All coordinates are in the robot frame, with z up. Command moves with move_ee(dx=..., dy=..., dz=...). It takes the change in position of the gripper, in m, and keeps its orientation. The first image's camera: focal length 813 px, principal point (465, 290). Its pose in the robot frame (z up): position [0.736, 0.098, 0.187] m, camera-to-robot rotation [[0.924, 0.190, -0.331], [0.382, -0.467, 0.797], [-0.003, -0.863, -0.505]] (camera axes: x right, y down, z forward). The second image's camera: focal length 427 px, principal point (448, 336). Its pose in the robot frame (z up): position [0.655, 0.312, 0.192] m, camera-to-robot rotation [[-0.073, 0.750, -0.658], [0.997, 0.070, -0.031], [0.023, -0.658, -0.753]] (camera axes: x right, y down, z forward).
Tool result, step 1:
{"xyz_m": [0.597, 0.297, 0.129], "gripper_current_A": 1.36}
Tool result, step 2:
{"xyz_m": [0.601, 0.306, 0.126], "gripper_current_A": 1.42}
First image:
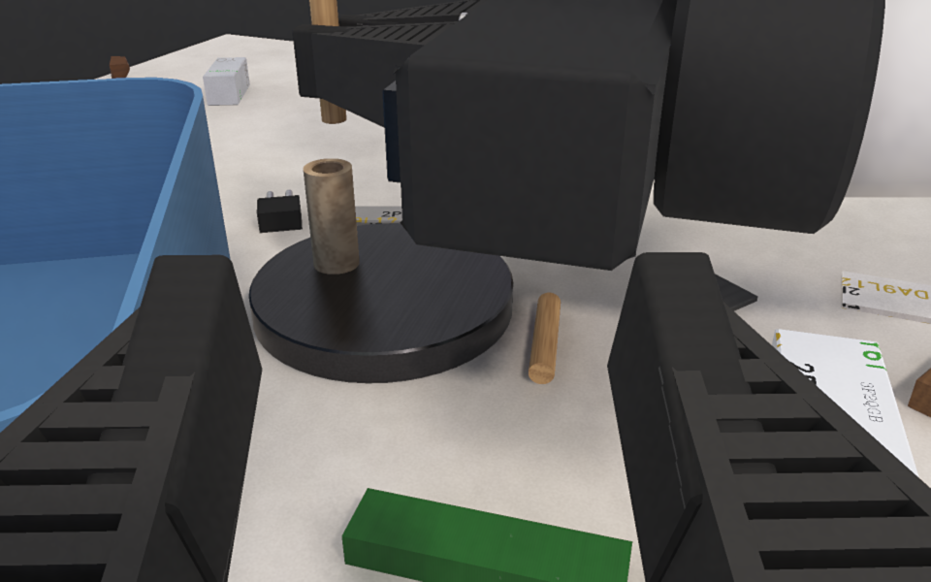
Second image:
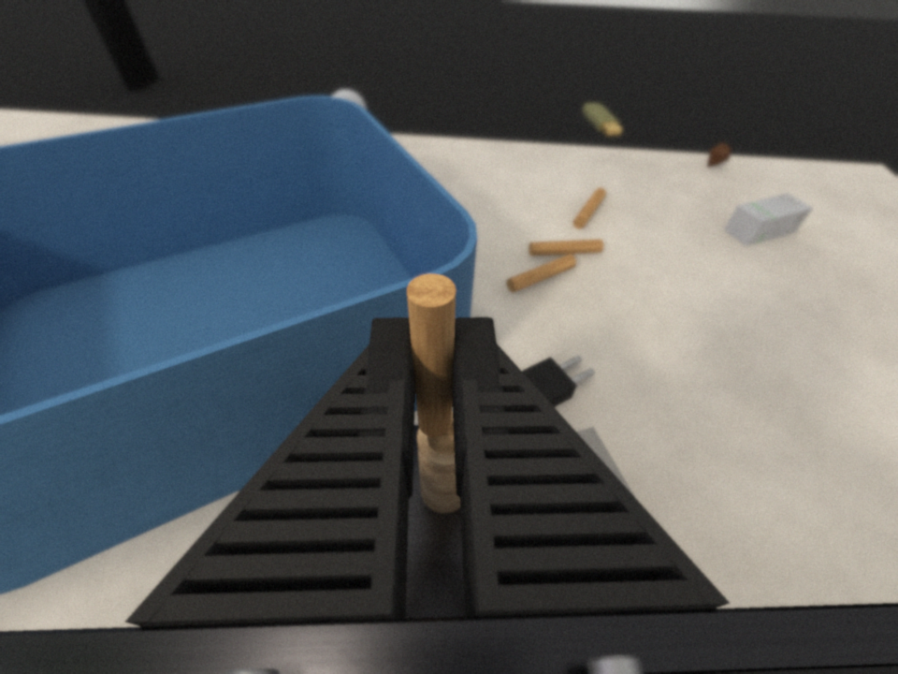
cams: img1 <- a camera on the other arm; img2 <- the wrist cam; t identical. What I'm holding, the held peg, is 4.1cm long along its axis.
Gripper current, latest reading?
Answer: 1.42 A
